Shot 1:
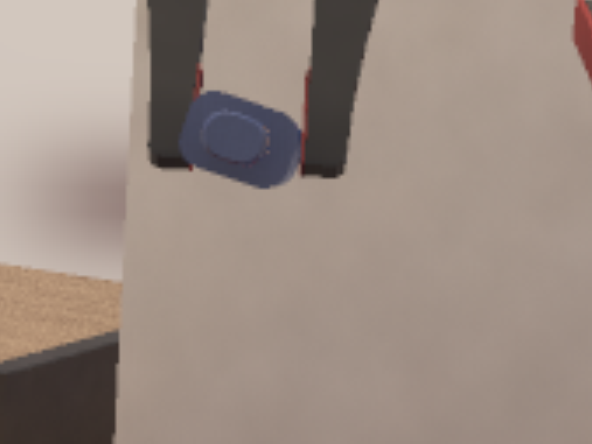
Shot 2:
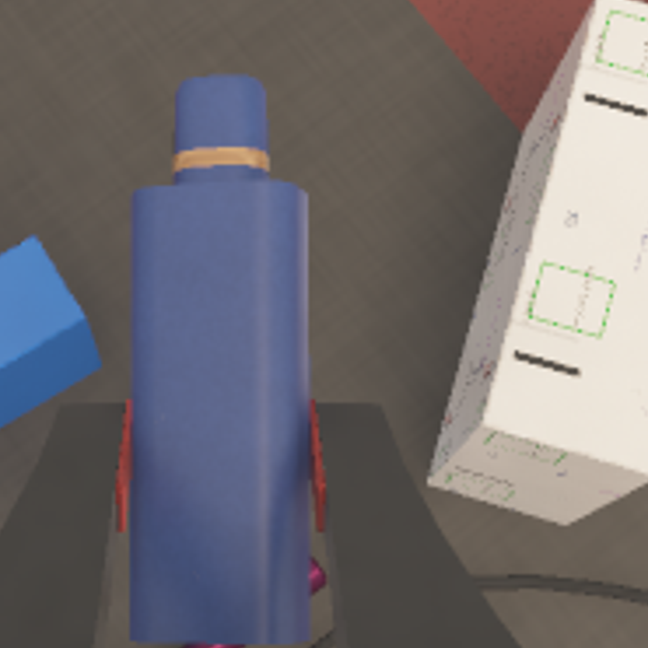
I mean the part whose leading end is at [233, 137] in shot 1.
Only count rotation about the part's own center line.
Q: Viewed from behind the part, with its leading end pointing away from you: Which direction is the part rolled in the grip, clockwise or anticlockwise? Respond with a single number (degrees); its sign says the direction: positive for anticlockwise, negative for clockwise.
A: +15.5
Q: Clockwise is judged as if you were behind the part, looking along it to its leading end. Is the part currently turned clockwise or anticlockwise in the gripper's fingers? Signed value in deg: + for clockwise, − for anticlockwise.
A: -15.5
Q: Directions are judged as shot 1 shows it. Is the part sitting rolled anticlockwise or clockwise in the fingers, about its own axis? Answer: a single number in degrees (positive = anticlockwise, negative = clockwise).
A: -15.5
